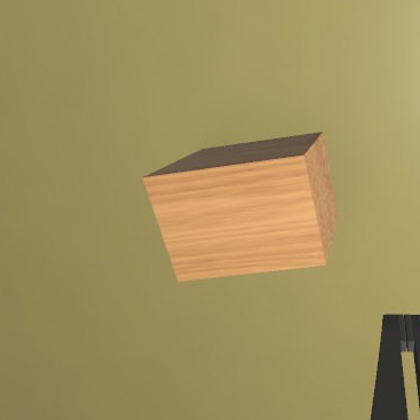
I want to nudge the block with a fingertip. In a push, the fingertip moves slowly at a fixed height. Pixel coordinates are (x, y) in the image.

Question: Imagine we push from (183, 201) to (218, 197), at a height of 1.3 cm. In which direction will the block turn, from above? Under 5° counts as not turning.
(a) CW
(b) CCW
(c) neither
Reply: c

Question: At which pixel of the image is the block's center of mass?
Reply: (256, 200)

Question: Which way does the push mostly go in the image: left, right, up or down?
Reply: right
